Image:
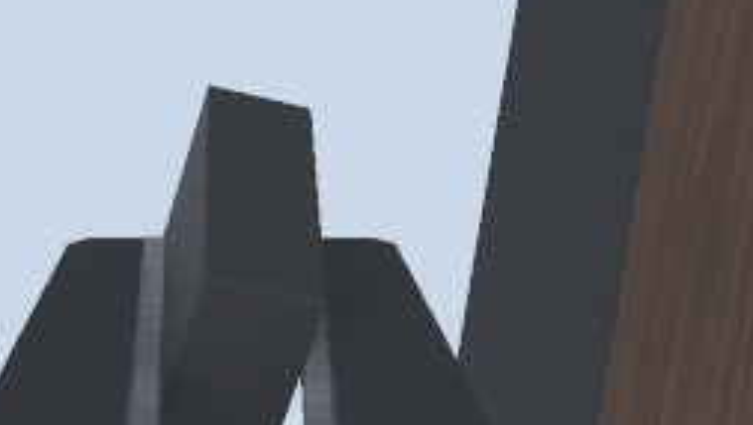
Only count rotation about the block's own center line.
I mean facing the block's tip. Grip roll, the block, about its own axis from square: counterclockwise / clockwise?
counterclockwise
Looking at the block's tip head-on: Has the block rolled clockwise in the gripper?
no
